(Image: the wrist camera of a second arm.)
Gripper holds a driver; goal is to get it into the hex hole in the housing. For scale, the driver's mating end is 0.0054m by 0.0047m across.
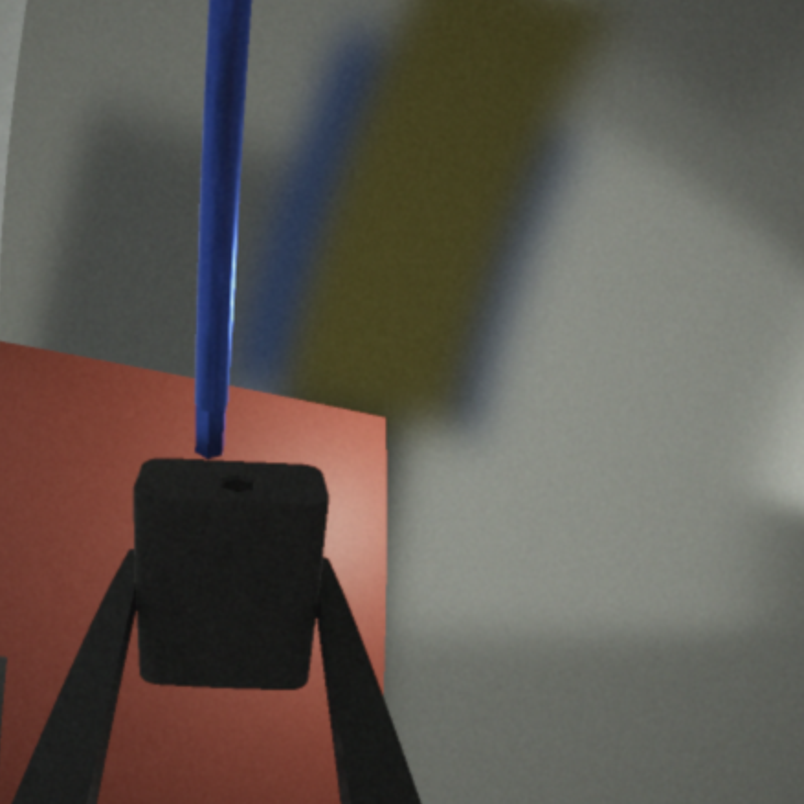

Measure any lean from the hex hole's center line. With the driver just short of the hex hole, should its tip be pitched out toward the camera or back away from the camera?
Out toward the camera
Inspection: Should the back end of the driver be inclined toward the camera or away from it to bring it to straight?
The back end should be inclined 18° away from the camera.
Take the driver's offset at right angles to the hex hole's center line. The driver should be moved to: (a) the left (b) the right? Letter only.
b
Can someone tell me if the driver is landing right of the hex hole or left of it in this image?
It's landing left of it.
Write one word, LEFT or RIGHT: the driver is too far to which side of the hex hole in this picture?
LEFT
